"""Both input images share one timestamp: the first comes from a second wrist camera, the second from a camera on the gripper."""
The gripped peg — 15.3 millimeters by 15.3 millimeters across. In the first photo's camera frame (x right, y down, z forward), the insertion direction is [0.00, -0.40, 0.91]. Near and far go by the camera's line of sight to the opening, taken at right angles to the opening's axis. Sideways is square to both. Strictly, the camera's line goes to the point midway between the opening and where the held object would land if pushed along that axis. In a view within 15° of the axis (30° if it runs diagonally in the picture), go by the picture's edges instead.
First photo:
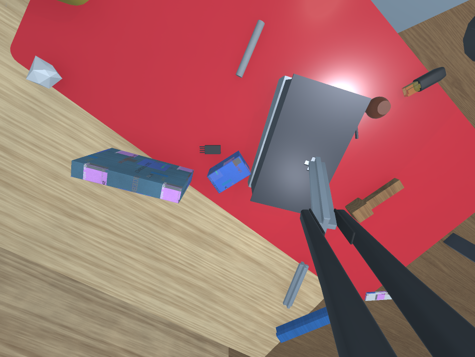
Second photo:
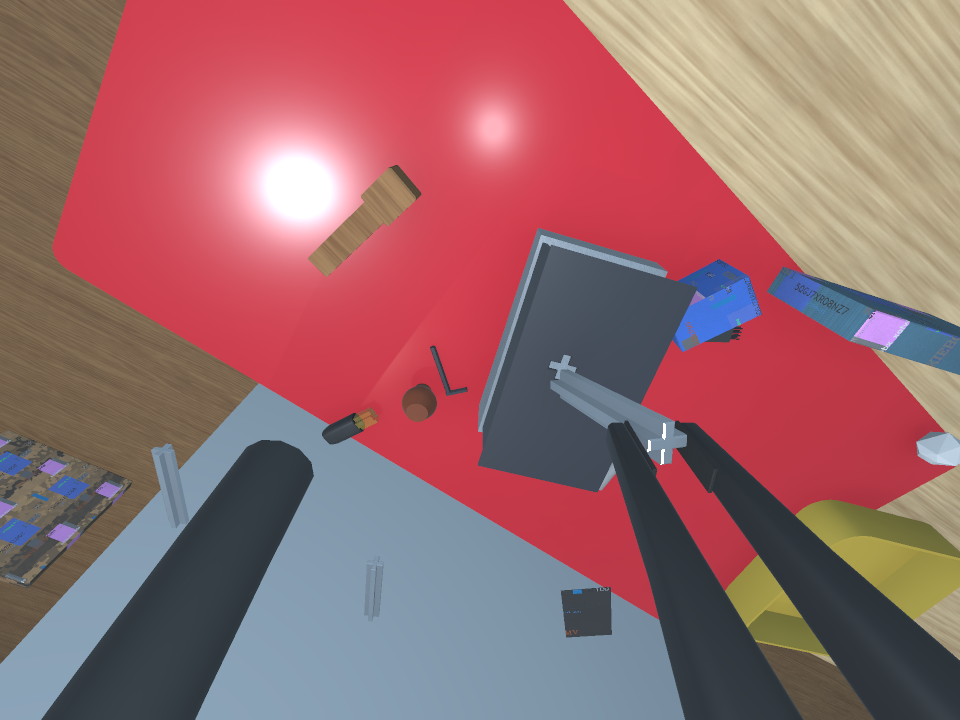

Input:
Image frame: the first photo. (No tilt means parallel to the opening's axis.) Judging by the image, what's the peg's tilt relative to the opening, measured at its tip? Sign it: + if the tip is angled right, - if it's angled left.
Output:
13°
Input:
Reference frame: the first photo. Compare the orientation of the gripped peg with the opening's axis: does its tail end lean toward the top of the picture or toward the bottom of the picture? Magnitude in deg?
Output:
down, 12 degrees
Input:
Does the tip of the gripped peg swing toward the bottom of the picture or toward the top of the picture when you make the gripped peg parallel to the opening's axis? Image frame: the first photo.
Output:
down
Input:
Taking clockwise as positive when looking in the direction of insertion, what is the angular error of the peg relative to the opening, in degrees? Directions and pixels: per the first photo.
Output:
-15°
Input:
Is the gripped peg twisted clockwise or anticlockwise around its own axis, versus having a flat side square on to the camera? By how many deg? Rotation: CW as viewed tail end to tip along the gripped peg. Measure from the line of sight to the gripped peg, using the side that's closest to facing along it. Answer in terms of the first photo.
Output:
clockwise, 16 degrees
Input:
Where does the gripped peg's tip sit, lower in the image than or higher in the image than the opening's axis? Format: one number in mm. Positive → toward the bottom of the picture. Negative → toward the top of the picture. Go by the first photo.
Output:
-4
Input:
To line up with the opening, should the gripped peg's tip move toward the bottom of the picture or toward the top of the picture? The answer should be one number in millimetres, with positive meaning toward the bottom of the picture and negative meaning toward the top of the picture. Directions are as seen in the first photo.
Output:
4
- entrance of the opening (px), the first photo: [311, 164]
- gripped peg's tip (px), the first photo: [316, 163]
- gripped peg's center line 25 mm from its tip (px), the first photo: [318, 176]
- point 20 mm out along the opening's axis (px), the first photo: [318, 170]
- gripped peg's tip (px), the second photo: [563, 383]
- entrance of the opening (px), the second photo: [563, 368]
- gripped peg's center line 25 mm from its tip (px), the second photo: [584, 395]
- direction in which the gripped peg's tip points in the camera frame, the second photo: [-0.23, -0.20, 0.95]
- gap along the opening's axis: 9 mm
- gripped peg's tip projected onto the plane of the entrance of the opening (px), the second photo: [560, 375]
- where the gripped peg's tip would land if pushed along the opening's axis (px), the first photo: [313, 160]
